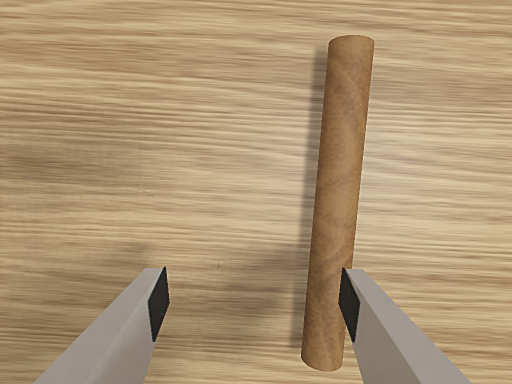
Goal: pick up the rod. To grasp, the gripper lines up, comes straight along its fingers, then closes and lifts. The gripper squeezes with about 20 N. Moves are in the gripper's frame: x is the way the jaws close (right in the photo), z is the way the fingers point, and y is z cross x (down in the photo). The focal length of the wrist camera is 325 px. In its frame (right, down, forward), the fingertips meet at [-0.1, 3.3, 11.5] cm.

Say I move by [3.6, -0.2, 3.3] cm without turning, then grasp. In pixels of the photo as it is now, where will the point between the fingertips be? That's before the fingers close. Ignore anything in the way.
[333, 236]

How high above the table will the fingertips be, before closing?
0.6 cm

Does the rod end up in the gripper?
Yes
